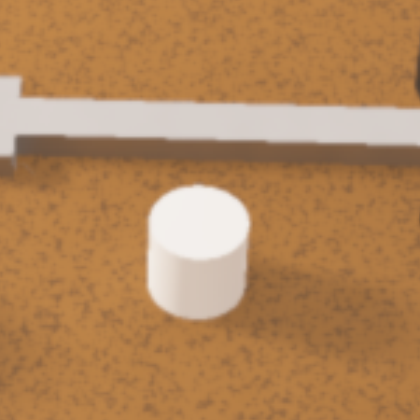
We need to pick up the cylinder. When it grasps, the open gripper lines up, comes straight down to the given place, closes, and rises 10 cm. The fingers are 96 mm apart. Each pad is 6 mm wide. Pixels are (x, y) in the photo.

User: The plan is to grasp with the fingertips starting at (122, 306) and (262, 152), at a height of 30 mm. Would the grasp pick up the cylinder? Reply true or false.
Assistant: true
